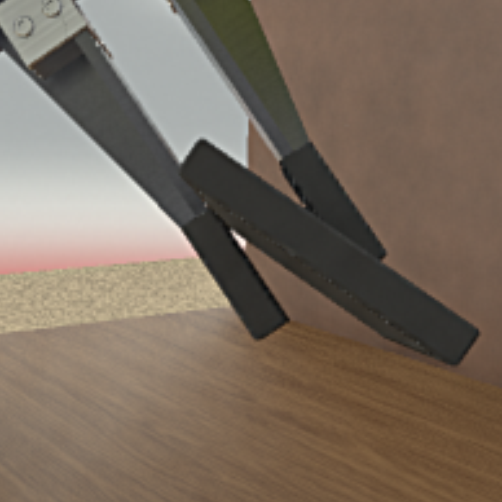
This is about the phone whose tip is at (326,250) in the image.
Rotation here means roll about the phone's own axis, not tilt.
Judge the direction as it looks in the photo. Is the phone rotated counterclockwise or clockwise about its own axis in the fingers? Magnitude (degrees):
counterclockwise, 21.0 degrees
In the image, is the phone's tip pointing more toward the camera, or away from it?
toward
